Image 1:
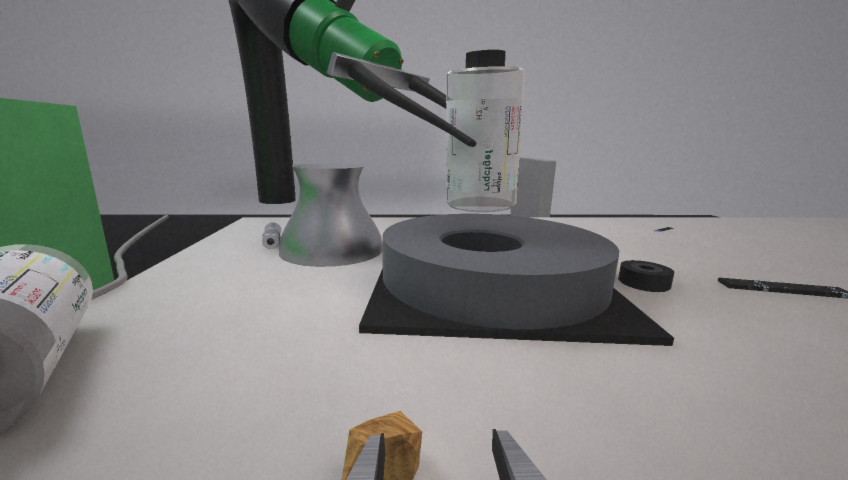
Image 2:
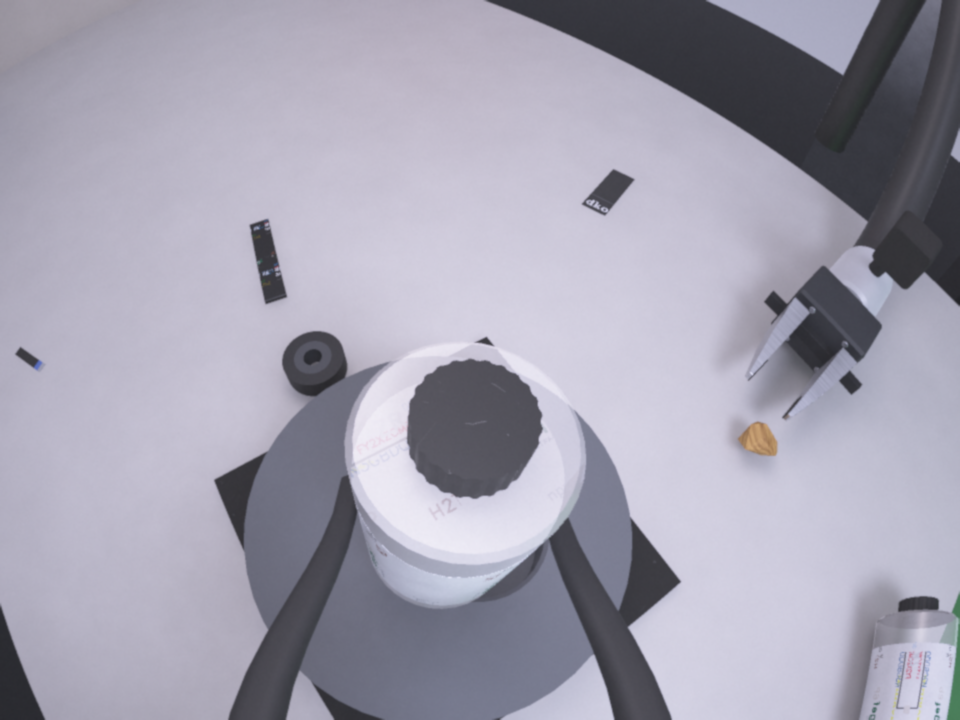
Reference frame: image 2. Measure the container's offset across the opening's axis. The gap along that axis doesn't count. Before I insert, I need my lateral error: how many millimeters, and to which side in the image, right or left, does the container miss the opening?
17.2 mm, left
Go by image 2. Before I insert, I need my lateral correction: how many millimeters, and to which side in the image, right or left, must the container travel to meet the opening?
17.2 mm, right
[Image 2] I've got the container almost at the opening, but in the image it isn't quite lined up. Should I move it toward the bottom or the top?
top
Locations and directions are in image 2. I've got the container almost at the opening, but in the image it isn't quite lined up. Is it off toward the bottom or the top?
bottom
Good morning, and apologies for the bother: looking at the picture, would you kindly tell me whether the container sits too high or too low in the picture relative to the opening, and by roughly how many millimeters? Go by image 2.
Too low, by 10.9 mm
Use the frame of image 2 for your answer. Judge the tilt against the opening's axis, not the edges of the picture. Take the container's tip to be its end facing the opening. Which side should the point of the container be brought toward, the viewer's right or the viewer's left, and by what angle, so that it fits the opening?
The viewer's right, 5°
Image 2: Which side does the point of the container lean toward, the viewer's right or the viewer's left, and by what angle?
The viewer's left, 5°
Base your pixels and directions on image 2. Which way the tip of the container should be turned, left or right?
It should be turned to the right.
